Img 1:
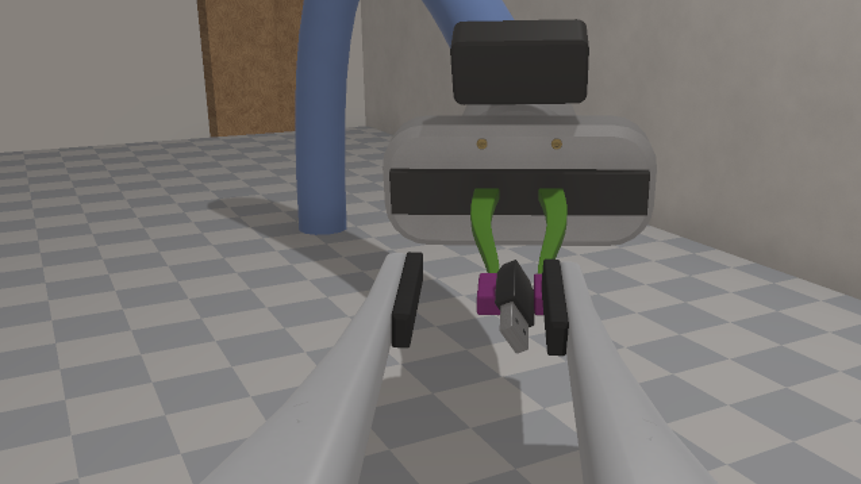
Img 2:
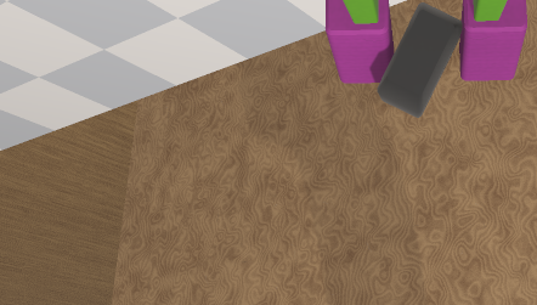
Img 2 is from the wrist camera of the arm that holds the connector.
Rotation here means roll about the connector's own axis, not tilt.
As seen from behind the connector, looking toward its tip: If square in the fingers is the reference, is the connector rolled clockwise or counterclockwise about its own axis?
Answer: Clockwise
